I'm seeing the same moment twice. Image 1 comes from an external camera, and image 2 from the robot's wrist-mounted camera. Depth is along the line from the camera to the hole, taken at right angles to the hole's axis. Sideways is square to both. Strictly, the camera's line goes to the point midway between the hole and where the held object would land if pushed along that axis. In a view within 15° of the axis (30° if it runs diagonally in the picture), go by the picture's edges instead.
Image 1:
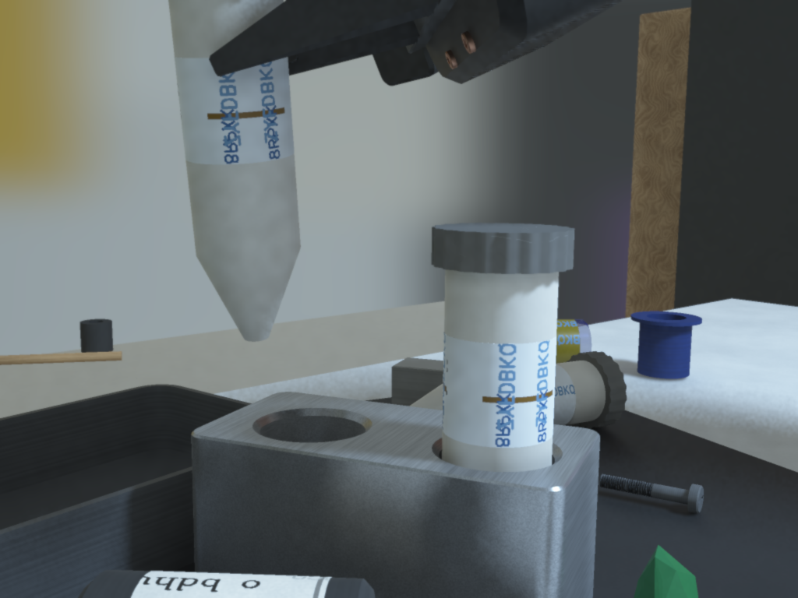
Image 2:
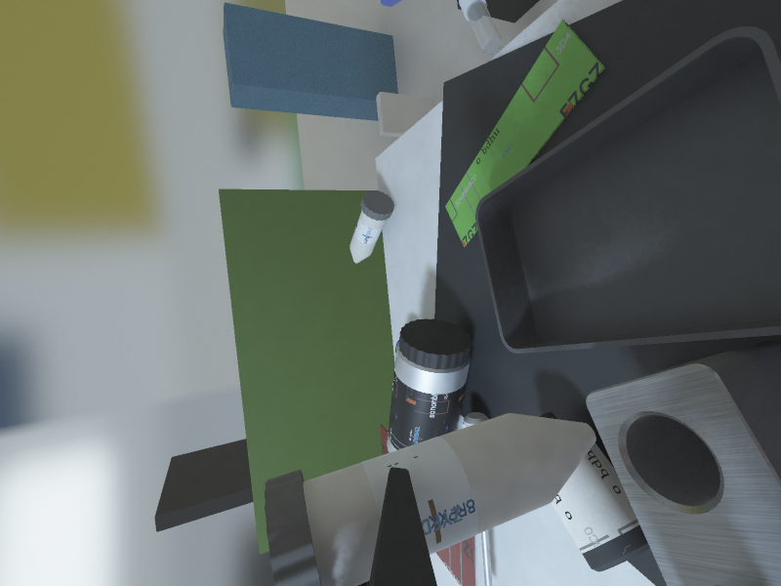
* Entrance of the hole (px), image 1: [312, 424]
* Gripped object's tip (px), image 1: [256, 337]
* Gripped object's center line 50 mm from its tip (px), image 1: [240, 152]
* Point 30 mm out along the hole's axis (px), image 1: [312, 315]
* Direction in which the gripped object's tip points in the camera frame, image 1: [0.03, 0.95, 0.32]
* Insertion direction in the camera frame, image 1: [-0.01, 0.99, 0.15]
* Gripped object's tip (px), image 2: [587, 433]
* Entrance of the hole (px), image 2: [665, 460]
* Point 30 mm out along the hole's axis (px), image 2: [604, 489]
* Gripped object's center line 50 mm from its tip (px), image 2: [451, 484]
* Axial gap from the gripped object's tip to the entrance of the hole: 23.5 mm
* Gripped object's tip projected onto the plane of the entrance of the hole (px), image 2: [633, 416]
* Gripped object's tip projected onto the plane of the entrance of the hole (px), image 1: [257, 420]

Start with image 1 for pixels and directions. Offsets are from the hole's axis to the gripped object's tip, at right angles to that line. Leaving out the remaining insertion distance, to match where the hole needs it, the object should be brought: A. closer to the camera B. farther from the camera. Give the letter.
A

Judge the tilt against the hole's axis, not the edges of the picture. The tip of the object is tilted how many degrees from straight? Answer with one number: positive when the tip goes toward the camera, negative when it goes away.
-9°

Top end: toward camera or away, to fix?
away

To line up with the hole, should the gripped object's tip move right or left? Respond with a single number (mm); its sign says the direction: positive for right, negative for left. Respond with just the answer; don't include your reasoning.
14.9

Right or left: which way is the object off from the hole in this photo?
It's off to the left.

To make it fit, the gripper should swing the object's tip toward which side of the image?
Left

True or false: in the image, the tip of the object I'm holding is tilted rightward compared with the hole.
True
